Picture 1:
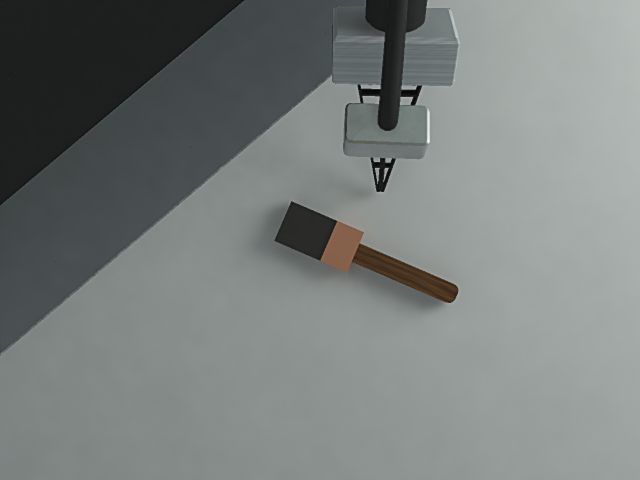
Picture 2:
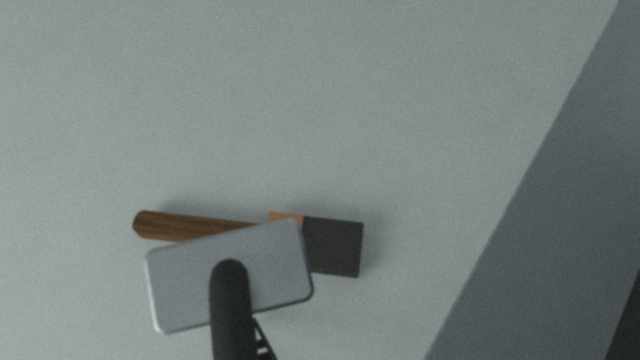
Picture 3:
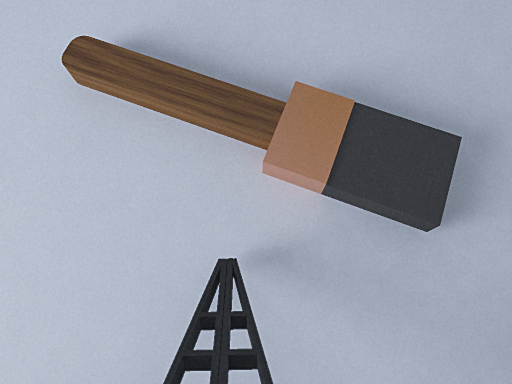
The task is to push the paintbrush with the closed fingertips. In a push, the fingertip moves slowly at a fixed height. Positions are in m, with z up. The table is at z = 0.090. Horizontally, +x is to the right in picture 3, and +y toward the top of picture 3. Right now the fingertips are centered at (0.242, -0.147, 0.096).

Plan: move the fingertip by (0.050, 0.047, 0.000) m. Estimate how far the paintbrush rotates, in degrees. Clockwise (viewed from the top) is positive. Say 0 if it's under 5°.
-15

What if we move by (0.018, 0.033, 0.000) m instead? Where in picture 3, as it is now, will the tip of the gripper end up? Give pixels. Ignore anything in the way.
(273, 180)

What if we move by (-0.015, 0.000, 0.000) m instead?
(188, 264)

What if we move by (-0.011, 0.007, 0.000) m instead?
(199, 244)
